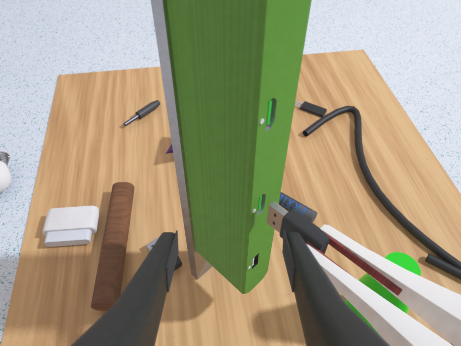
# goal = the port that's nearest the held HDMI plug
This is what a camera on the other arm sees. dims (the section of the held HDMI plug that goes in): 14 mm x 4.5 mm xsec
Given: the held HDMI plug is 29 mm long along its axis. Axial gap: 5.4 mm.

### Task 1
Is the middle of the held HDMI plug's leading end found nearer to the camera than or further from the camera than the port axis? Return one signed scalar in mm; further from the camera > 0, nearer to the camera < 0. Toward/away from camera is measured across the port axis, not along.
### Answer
0.0
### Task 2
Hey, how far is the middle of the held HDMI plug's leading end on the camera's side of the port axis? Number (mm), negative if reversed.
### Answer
0.0
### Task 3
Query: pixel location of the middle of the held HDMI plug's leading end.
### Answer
(270, 210)
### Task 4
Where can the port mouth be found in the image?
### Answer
(261, 203)
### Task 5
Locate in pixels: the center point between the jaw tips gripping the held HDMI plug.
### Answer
(312, 238)
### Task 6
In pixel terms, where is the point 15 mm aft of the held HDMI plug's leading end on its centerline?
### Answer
(296, 230)
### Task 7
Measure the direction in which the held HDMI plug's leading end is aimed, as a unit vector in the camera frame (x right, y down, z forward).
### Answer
[-0.71, -0.53, 0.46]
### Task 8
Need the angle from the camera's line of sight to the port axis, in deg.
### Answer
69°
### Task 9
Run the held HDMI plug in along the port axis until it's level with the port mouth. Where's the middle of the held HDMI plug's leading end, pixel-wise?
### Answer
(261, 203)
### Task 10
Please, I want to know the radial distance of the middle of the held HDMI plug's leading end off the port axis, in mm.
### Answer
0.0 mm
